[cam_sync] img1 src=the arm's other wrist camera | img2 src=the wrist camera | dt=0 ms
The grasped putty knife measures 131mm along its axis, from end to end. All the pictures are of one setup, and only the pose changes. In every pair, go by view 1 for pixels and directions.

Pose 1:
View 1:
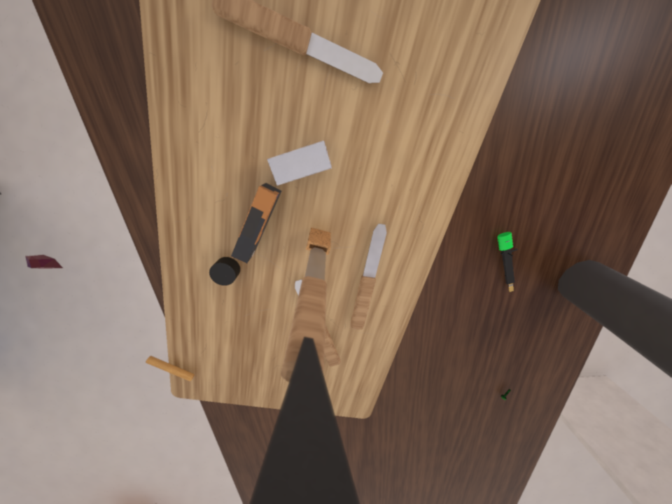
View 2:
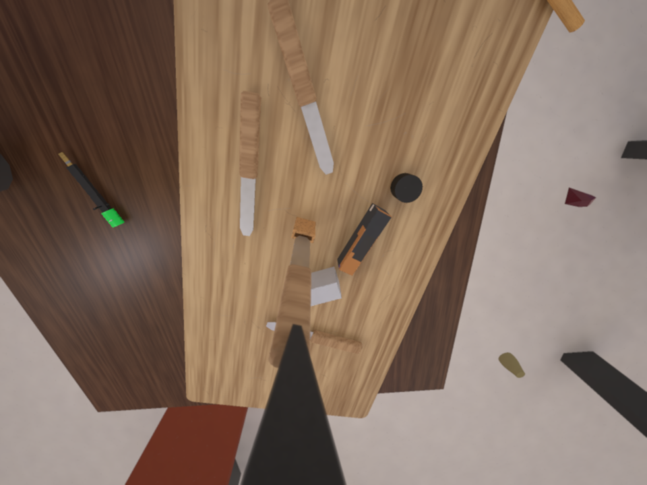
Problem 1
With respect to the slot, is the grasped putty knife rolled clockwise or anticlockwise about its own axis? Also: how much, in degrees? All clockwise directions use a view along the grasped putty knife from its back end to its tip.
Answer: 0 degrees
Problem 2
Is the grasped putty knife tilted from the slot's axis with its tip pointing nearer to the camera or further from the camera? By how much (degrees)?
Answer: 0 degrees
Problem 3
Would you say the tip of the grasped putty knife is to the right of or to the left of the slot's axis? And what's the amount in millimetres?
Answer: 0.3 mm right
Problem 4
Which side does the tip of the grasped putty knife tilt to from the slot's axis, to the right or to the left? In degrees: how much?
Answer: 0 degrees
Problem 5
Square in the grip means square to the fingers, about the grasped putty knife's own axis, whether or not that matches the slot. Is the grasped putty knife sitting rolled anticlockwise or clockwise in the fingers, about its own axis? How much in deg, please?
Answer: 0 degrees
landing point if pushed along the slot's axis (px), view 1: (318, 248)

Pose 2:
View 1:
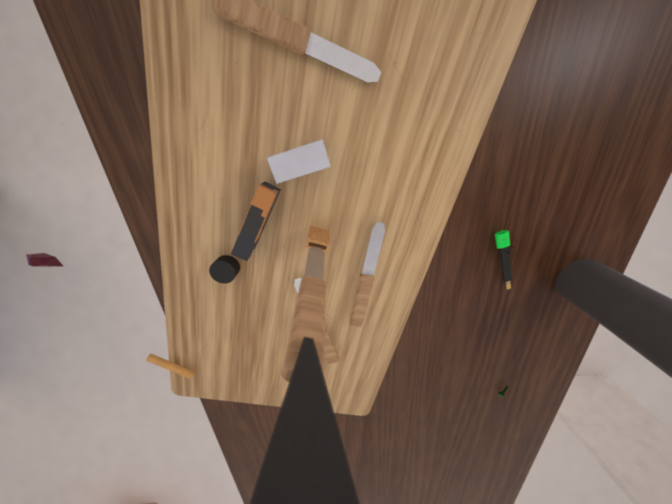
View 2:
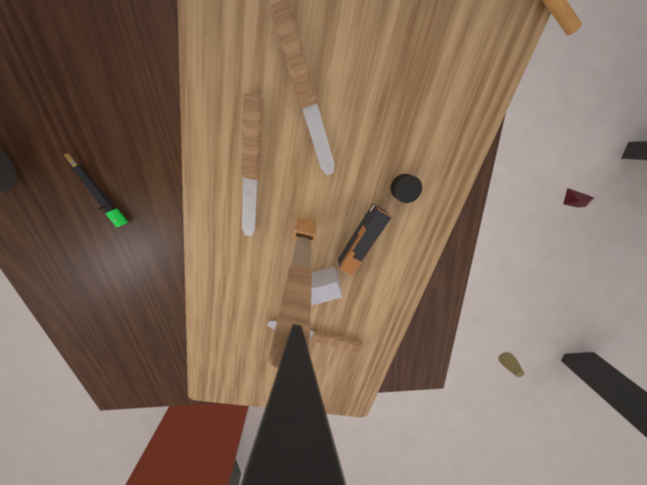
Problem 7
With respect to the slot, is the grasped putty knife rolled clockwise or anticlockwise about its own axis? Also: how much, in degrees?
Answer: 0 degrees
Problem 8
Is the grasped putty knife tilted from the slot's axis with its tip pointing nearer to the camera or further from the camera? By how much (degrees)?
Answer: 0 degrees
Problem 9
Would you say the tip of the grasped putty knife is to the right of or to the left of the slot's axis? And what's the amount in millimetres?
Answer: 0.0 mm
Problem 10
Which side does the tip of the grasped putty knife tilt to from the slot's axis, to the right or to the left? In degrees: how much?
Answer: 0 degrees
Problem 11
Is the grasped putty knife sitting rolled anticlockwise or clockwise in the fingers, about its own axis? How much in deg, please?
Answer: 0 degrees
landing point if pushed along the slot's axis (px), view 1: (317, 246)

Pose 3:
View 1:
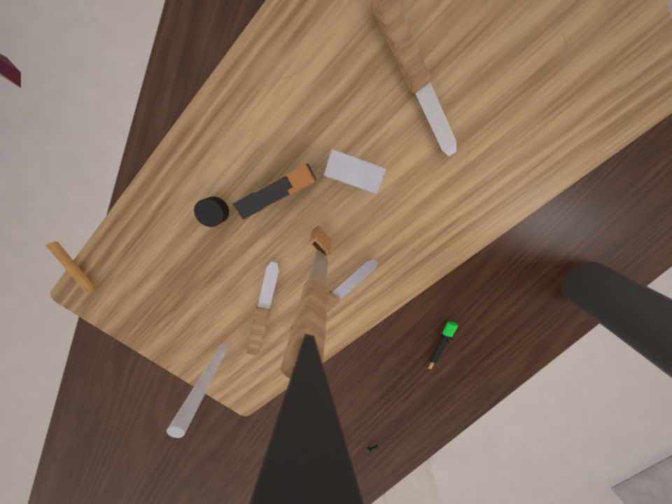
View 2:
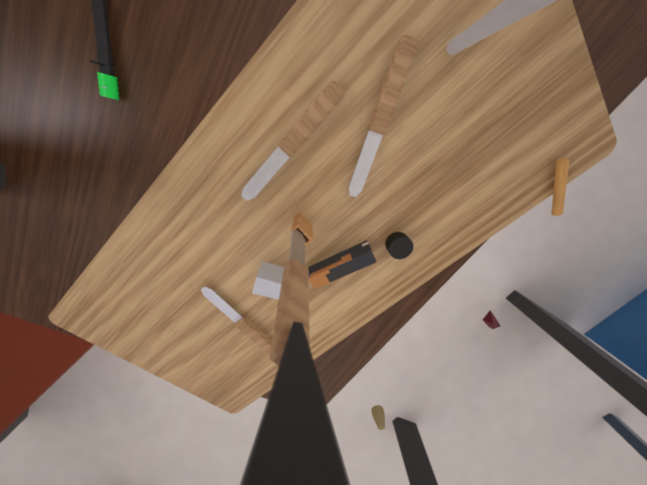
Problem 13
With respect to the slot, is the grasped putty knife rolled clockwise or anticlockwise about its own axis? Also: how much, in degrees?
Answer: 7 degrees anticlockwise
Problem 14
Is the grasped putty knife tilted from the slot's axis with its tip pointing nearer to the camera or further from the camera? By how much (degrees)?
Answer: 1 degree further
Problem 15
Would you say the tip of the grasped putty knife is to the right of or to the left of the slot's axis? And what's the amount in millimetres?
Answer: 3.1 mm right
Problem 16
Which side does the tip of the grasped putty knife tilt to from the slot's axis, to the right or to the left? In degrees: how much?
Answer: 1 degree right
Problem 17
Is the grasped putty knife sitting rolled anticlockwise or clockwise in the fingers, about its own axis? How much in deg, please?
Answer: 28 degrees clockwise
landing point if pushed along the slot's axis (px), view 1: (322, 253)
